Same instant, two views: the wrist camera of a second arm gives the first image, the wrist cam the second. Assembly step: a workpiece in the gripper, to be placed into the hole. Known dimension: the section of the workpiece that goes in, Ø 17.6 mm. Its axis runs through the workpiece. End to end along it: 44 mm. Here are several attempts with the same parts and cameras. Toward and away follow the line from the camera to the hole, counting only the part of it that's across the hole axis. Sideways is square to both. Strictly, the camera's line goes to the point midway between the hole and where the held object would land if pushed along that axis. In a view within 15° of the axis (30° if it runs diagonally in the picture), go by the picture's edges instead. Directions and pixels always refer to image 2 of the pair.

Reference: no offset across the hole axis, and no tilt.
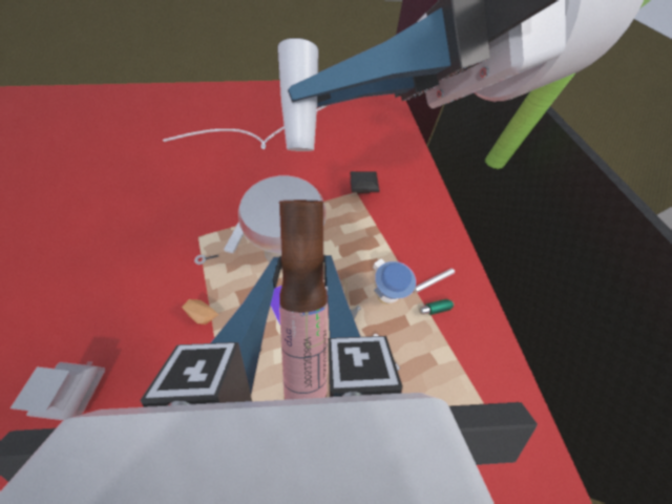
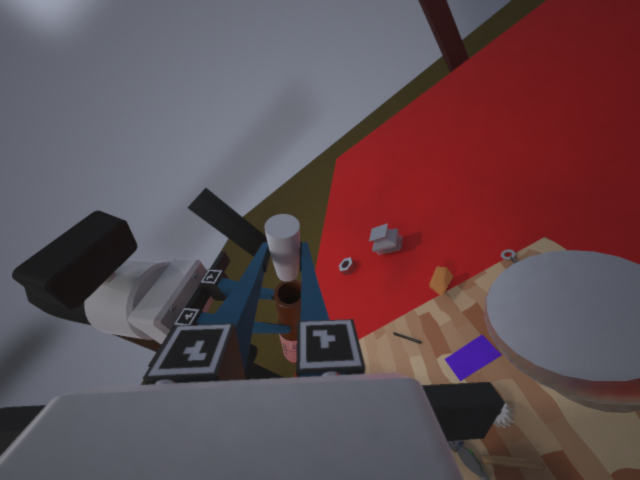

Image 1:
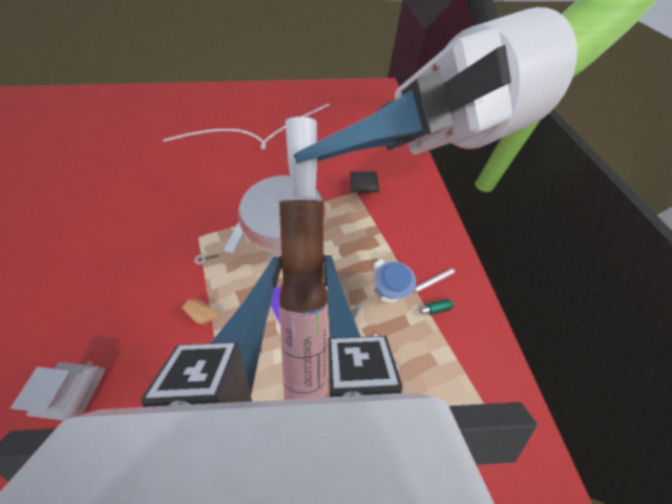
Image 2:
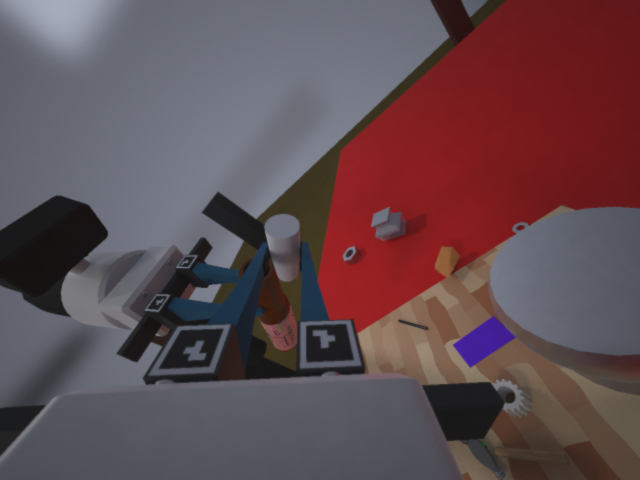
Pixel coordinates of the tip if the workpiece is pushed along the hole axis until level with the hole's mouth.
(287, 273)
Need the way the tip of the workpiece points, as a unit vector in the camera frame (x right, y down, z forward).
[-0.03, 0.67, 0.74]

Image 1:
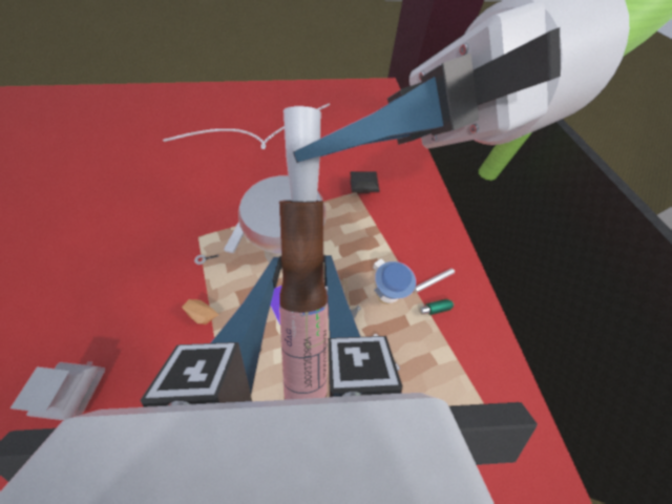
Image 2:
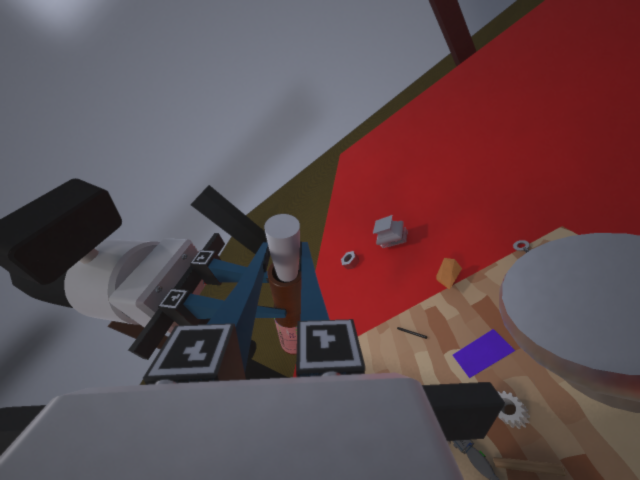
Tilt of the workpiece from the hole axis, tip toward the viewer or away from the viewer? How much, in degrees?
0°
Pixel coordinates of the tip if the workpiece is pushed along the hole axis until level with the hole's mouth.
(287, 273)
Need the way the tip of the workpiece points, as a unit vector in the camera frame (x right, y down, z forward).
[-0.03, 0.67, 0.74]

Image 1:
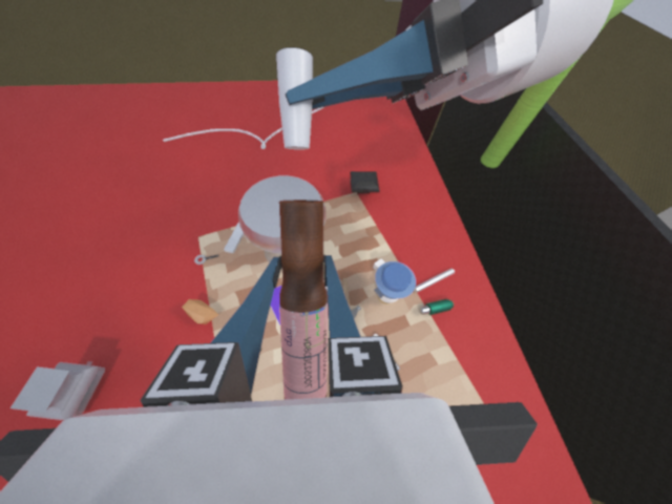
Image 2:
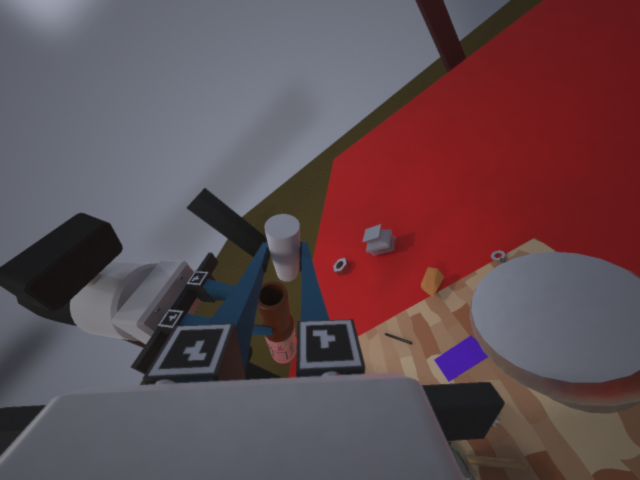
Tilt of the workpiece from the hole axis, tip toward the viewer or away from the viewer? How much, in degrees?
0°
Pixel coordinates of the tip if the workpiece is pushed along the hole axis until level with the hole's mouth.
(290, 294)
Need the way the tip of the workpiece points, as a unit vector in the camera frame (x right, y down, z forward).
[-0.03, 0.67, 0.74]

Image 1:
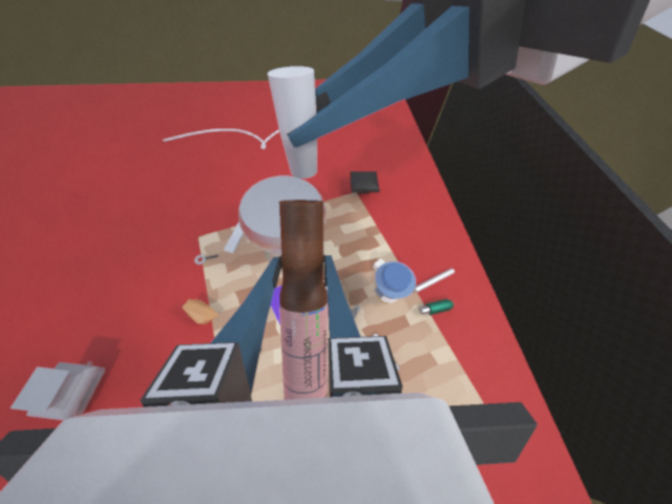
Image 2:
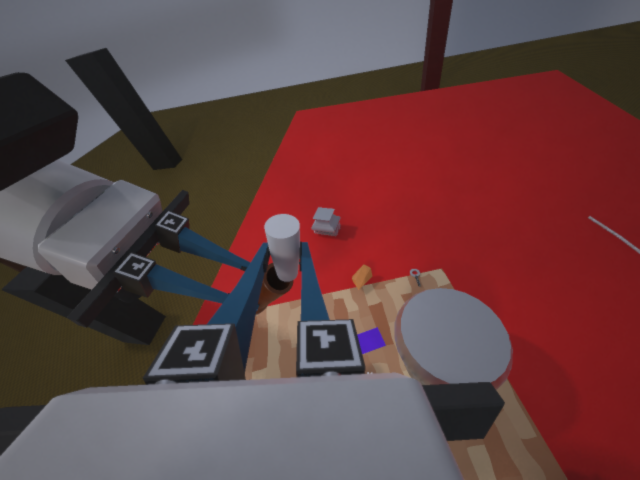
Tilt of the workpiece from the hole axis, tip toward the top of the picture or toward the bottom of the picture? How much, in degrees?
down, 12°
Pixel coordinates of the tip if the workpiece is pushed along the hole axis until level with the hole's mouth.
(278, 279)
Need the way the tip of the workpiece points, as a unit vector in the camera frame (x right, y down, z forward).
[-0.03, 0.67, 0.74]
